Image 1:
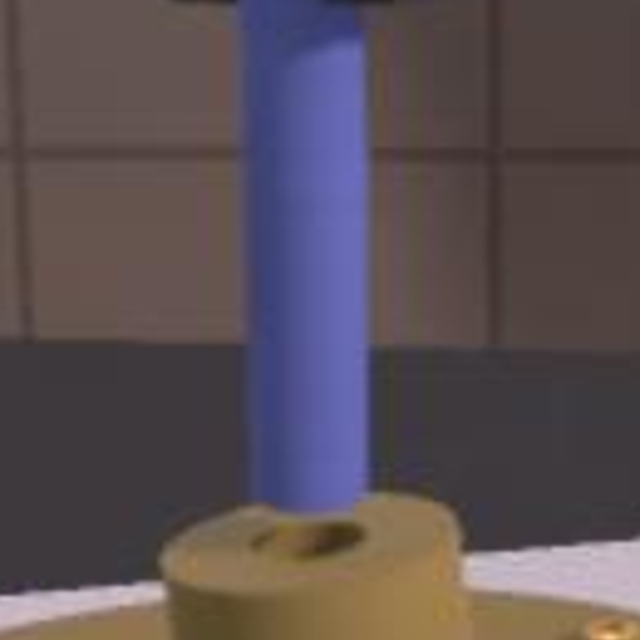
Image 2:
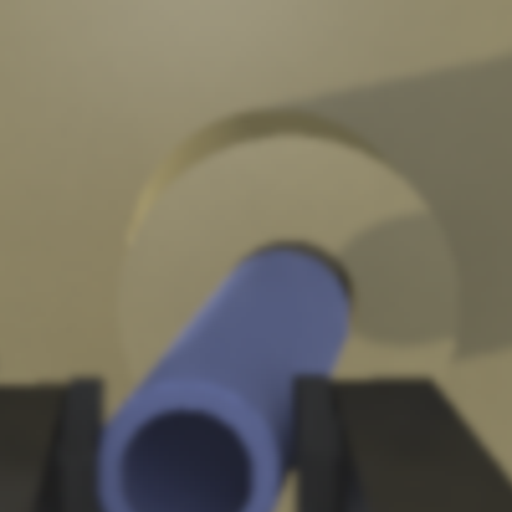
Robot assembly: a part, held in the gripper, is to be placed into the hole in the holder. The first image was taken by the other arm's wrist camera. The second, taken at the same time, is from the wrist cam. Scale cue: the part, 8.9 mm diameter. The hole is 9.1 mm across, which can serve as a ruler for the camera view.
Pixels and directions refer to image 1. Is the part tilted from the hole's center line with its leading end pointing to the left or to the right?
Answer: Left
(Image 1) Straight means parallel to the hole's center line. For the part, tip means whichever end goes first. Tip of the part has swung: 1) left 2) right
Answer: 1
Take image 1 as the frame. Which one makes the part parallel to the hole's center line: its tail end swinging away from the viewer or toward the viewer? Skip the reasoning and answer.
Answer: Away
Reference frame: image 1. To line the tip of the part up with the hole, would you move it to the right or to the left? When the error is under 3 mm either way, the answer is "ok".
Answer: ok
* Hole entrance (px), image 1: (308, 540)
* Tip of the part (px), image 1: (309, 492)
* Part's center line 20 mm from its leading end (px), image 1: (305, 241)
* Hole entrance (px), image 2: (289, 307)
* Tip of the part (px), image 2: (281, 318)
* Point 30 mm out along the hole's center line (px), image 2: (310, 384)
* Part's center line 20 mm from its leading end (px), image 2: (248, 373)
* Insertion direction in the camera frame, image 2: [-0.07, -0.08, 0.99]
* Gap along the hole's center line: 4 mm
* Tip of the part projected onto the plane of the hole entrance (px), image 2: (279, 309)
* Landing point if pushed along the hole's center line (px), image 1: (315, 541)
